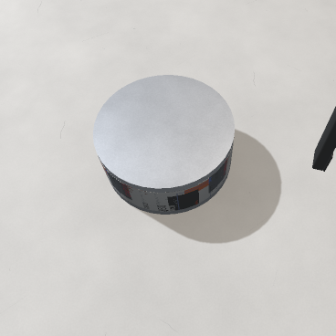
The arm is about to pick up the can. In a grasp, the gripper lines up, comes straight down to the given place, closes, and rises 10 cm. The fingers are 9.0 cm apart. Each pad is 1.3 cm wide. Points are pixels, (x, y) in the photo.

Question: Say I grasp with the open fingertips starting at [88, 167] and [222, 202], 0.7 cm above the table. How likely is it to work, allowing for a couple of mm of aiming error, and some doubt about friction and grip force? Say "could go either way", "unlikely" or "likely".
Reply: could go either way
